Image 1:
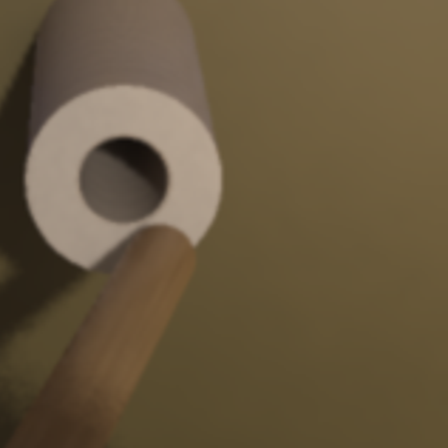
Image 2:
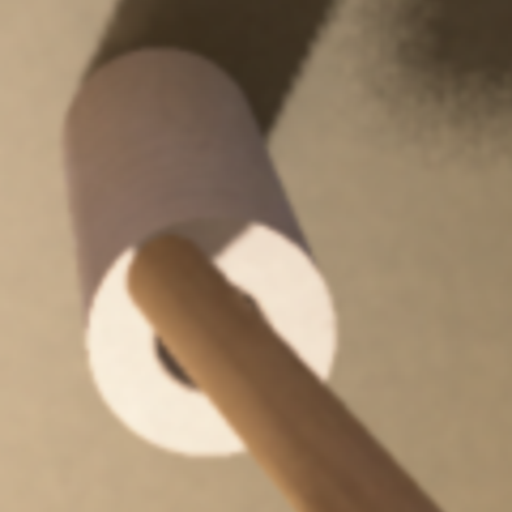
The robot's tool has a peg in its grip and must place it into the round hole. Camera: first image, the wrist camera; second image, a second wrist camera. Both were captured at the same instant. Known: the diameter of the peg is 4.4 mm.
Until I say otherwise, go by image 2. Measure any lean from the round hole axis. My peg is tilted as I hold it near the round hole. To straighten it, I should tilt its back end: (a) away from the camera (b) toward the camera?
b
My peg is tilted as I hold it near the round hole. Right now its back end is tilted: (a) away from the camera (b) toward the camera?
a
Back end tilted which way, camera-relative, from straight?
Away from the camera.
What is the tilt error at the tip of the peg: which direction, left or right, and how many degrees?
Left, 11°
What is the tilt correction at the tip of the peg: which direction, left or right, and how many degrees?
Right, 11°
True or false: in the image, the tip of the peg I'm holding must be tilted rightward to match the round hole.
True
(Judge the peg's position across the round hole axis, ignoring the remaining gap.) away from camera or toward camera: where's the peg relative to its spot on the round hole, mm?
toward camera, 4.6 mm
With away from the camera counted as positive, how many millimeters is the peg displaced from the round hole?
-4.6 mm
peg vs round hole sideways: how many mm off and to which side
1.4 mm, left
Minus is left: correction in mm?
1.4 mm
